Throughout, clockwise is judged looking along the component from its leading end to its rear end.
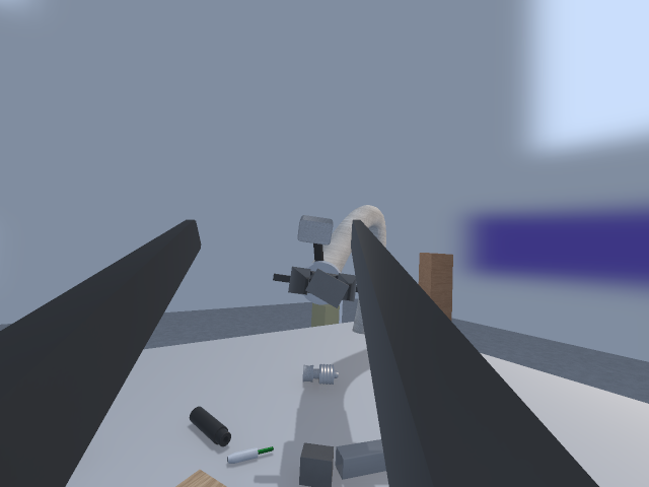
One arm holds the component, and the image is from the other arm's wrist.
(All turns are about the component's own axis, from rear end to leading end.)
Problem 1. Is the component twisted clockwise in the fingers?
yes
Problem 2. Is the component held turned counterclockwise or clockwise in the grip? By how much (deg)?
clockwise, 21°
